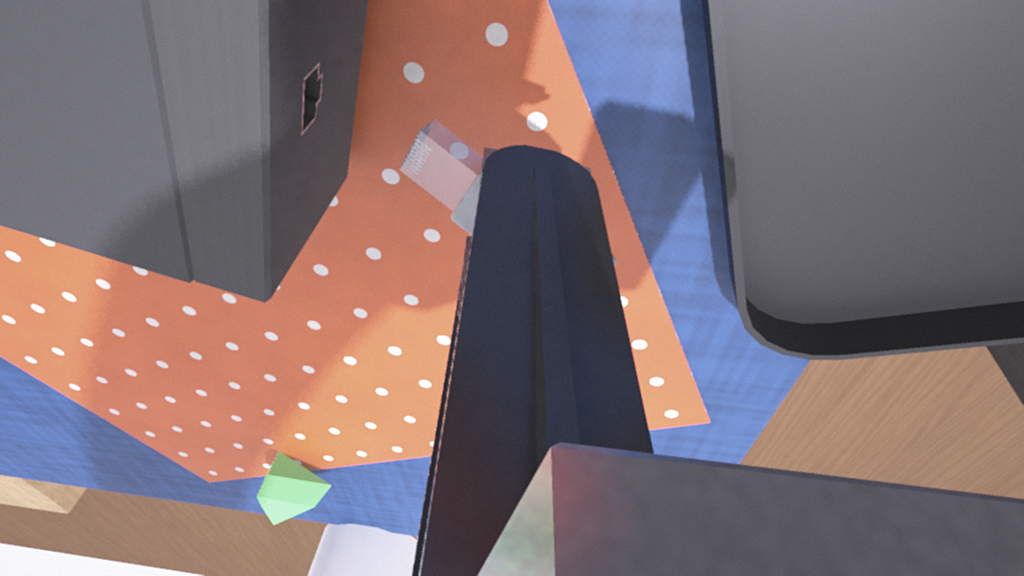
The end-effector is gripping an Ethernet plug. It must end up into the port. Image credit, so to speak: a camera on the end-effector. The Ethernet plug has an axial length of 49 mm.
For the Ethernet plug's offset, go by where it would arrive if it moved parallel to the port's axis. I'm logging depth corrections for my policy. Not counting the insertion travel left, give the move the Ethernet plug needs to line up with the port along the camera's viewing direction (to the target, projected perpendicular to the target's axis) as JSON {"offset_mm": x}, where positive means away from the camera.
{"offset_mm": -2.5}

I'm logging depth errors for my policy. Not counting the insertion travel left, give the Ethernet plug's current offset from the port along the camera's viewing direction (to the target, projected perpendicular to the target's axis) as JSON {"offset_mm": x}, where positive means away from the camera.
{"offset_mm": 2.5}

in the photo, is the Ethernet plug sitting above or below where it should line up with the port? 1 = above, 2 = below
2

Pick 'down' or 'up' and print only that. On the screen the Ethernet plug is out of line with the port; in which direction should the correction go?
up

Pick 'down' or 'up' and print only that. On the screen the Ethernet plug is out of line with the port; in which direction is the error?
down

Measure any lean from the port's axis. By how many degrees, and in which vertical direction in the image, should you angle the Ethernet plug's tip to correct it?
19° down

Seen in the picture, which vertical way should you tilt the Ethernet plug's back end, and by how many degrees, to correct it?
Up, 19°

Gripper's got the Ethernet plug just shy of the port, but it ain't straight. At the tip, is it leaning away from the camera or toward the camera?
Away
